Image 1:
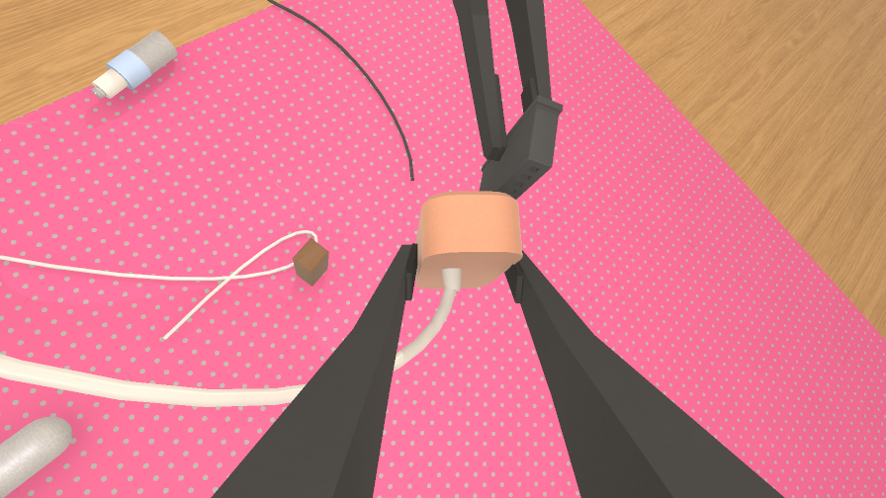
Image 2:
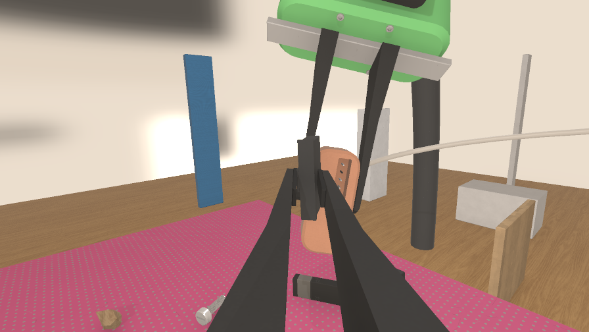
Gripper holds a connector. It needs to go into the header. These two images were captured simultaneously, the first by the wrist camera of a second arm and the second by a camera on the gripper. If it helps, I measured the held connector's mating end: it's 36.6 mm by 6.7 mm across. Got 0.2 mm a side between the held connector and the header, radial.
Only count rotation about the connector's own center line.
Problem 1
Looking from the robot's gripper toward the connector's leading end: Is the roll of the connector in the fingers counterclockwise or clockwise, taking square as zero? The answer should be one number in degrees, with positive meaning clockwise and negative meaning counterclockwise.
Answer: -6
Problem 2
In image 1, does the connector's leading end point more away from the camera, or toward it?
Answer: Toward
